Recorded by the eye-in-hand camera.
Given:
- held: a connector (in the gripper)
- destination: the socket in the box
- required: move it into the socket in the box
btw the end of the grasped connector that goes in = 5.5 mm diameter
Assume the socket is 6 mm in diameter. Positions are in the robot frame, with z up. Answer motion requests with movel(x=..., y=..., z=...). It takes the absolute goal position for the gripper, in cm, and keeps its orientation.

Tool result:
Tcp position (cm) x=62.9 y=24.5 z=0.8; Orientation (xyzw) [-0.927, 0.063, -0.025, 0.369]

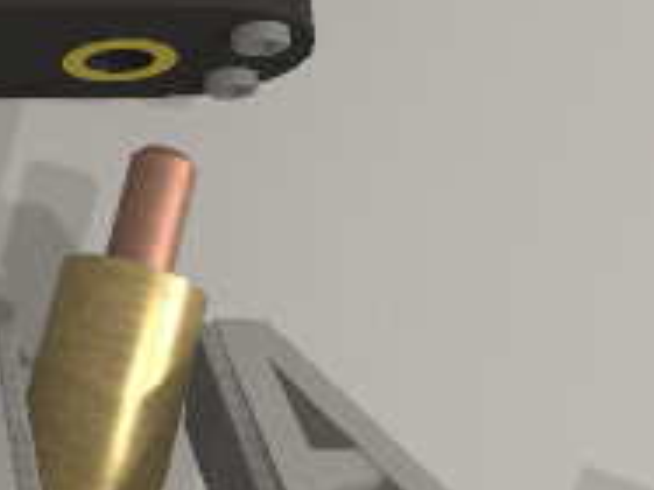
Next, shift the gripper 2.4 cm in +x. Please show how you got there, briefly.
Now at x=62.9 y=24.5 z=0.8
Move by x=2.4 y=0.0 z=0.0
x: 62.9 + 2.4 = 65.3
y: 24.5 + 0.0 = 24.5
z: 0.8 + 0.0 = 0.8
Final answer: movel(x=65.3, y=24.5, z=0.8)

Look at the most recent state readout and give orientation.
[-0.927, 0.063, -0.025, 0.369]
